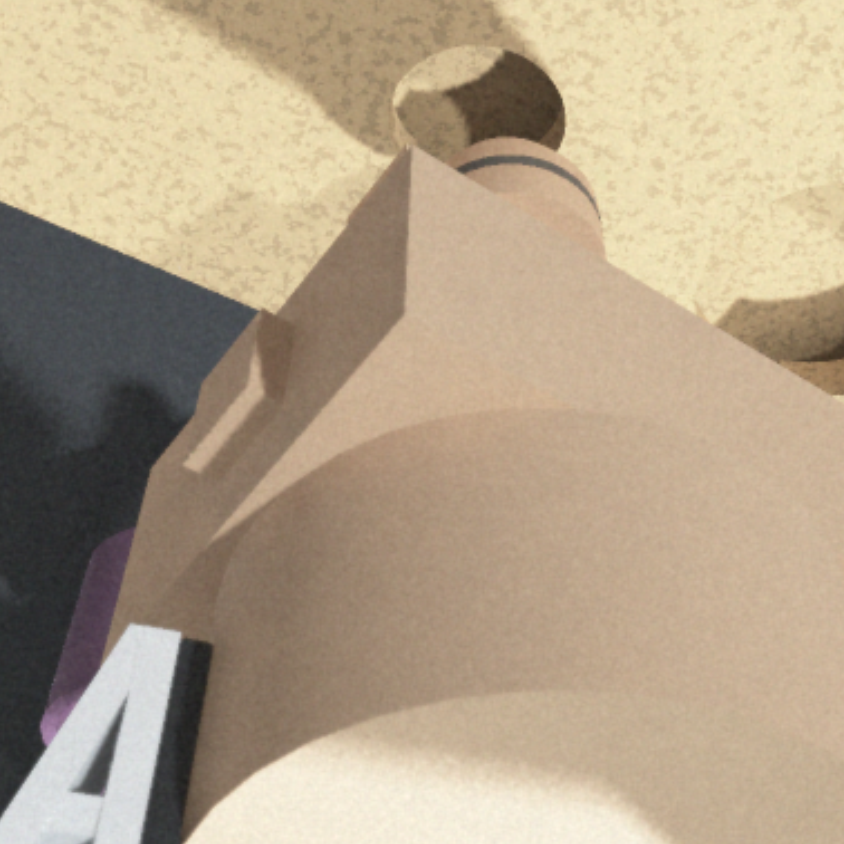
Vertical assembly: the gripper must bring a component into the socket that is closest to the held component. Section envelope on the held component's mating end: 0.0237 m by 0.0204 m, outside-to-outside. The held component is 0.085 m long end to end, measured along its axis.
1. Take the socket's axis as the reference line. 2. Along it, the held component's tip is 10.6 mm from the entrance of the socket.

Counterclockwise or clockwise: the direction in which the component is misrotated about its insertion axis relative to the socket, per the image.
clockwise

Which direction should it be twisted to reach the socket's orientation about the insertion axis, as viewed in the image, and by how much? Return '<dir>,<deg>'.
counterclockwise,6

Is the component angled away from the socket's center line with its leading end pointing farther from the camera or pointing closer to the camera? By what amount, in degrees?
4° farther

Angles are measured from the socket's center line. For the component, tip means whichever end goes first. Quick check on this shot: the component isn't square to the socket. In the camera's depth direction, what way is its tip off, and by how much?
Away from the camera, 4°

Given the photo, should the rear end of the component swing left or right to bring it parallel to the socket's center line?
Left

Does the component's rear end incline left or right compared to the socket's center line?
Right

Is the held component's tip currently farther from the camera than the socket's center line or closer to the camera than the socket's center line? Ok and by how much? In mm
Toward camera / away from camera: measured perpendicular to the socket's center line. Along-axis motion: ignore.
2.9 mm farther

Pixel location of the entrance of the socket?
(476, 122)

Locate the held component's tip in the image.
(505, 195)

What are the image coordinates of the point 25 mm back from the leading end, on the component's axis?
(514, 333)

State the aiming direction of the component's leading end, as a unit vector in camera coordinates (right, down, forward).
[-0.02, -0.50, 0.87]

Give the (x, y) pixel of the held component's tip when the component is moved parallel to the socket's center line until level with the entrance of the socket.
(504, 142)

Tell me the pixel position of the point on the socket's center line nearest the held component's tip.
(475, 174)
